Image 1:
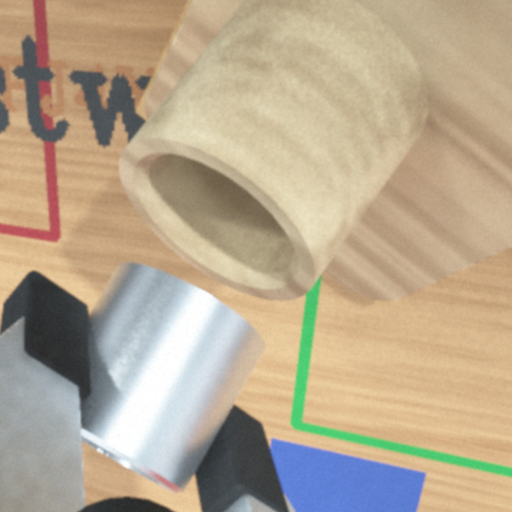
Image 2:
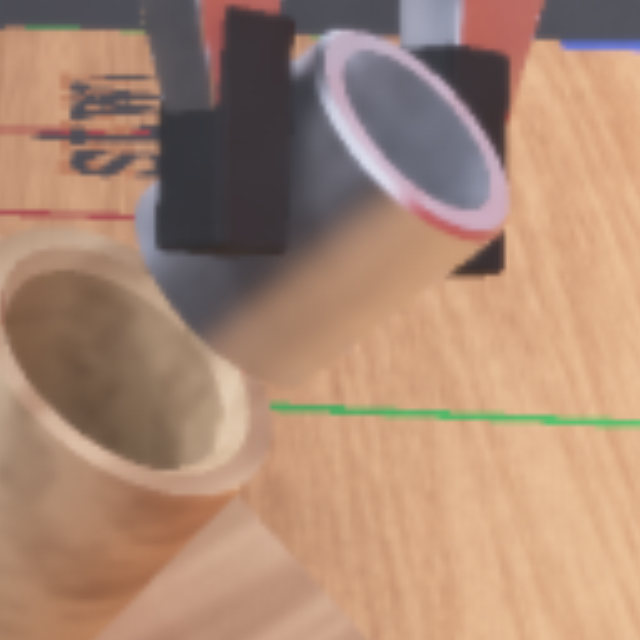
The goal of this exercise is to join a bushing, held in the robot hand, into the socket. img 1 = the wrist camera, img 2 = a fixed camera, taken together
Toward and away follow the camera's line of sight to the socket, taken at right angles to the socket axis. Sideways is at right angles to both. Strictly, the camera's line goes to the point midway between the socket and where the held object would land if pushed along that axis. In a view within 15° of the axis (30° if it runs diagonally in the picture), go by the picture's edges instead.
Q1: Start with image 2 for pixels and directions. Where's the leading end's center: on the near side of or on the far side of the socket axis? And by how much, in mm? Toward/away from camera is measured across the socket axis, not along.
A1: Far side, 4 mm

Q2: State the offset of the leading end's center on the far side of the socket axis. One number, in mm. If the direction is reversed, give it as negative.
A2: 4

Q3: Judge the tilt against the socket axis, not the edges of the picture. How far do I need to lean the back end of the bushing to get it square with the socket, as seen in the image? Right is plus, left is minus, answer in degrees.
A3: -7.8°

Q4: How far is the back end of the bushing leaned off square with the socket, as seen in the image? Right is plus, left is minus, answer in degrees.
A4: 7.8°

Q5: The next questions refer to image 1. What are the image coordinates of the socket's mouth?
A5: [212, 224]

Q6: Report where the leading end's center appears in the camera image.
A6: [190, 308]

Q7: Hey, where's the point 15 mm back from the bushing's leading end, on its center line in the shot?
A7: [135, 402]

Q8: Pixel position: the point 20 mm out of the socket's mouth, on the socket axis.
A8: [128, 336]

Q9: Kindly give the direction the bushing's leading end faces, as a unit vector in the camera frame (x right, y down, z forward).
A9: [0.50, -0.86, 0.10]

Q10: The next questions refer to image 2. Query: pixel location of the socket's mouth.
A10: [124, 357]

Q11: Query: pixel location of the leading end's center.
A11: [230, 282]

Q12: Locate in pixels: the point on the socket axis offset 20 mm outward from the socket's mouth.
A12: [249, 217]

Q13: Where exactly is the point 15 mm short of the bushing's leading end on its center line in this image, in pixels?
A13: [351, 184]

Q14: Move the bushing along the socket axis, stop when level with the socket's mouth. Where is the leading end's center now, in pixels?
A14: [163, 357]

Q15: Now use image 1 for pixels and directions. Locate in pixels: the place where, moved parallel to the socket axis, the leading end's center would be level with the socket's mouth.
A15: [234, 248]
